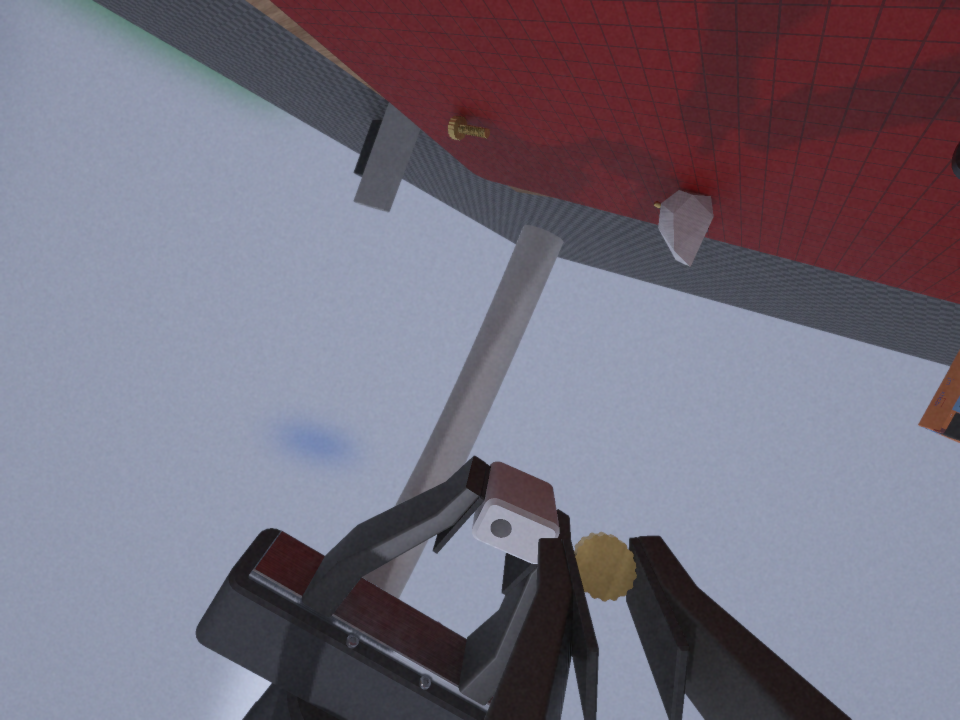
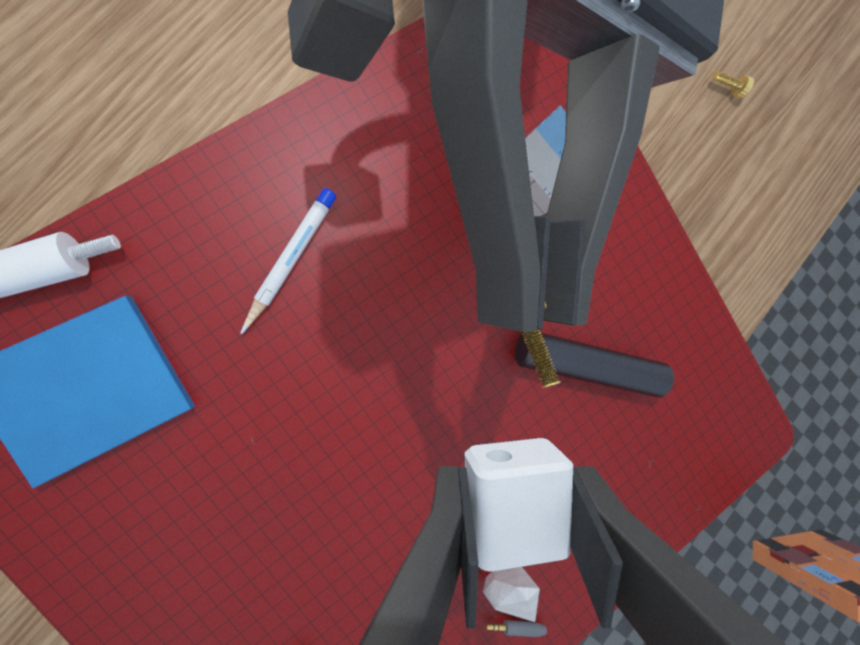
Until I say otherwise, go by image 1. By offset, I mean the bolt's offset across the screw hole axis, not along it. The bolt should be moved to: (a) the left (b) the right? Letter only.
a
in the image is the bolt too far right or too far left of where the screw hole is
too far right
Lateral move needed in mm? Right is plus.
-25 mm
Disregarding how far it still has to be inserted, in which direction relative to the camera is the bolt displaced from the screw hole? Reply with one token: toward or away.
toward
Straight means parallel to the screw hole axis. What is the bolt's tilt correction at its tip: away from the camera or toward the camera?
The tip needs 28° toward the camera.
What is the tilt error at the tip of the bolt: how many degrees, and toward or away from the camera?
28° away from the camera
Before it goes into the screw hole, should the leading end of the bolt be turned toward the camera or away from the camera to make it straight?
toward
